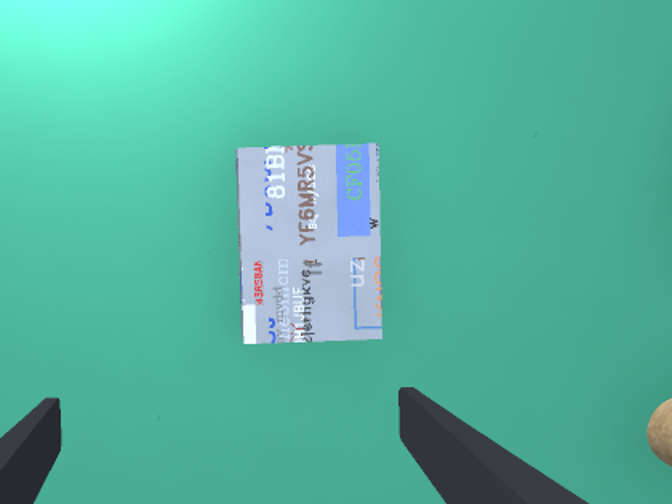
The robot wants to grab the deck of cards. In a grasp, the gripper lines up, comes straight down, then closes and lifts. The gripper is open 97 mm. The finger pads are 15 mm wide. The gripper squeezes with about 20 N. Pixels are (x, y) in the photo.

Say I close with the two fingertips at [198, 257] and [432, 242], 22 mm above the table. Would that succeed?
No
